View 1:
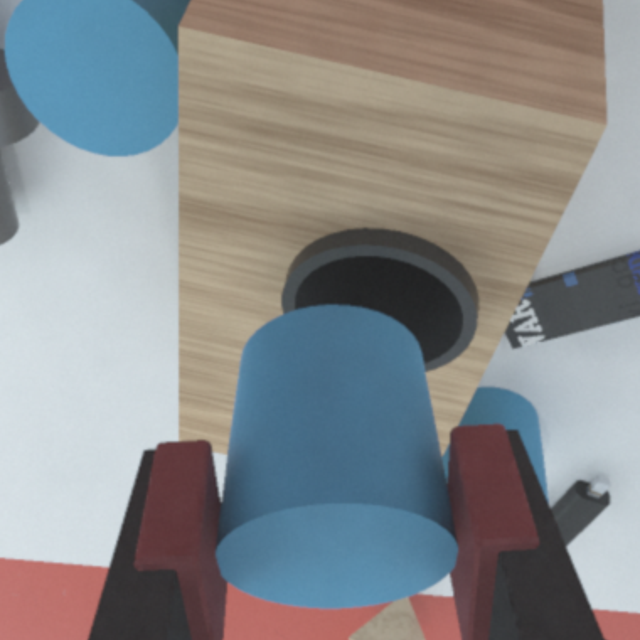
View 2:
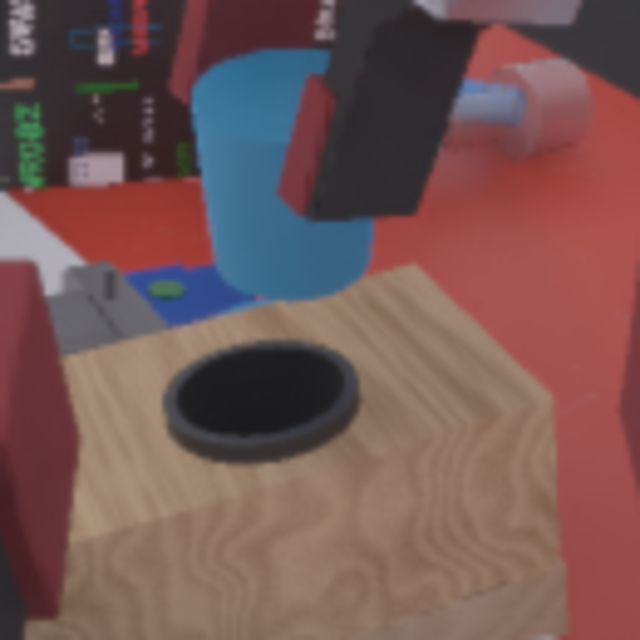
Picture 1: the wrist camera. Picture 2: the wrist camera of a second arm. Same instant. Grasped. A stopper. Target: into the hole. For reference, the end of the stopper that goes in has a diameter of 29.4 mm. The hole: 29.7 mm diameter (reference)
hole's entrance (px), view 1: (377, 316)
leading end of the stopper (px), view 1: (331, 365)
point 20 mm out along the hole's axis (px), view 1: (361, 410)
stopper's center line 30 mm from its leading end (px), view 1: (336, 548)
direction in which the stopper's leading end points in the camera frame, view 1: [-0.02, -0.80, 0.60]
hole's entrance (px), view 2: (259, 389)
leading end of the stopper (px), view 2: (292, 253)
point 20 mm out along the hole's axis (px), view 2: (244, 288)
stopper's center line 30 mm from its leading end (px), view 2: (288, 102)
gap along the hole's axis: 0.0206 m
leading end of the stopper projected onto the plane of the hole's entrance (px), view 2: (306, 356)
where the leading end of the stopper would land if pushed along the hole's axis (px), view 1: (352, 266)
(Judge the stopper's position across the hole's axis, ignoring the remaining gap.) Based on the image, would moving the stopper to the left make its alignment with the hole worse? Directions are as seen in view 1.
Yes
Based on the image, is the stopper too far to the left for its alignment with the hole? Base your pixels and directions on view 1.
Yes
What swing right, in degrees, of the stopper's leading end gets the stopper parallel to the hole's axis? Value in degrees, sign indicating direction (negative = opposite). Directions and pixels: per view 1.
+11
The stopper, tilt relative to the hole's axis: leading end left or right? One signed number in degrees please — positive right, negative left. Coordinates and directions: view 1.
-11
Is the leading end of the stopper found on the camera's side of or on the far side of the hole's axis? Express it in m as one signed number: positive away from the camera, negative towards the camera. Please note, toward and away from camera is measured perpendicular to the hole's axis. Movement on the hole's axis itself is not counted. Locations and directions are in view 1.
-0.0113
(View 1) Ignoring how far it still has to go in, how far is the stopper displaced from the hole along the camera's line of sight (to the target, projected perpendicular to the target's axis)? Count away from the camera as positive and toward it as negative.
-11.3 mm
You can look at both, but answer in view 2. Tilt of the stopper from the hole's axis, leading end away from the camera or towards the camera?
away
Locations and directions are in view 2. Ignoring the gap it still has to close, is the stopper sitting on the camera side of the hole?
No
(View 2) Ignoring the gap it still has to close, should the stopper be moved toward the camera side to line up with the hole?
Yes
